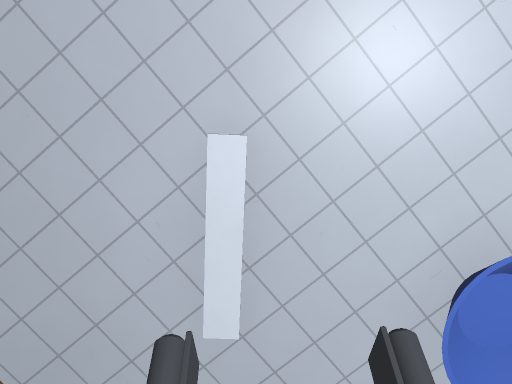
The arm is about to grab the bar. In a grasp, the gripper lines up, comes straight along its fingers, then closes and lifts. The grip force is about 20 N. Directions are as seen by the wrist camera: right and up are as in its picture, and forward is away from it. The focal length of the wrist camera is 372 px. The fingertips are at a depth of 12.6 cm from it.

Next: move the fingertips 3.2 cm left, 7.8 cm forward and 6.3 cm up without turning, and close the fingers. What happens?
The fingers miss it, and close on air.

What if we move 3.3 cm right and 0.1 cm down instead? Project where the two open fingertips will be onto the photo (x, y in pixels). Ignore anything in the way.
[294, 349] and [470, 344]

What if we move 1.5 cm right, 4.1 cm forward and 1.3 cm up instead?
[243, 280] and [376, 277]

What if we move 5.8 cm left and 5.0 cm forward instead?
[90, 303] and [217, 299]

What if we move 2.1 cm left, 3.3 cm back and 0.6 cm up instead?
[88, 377] and [329, 370]
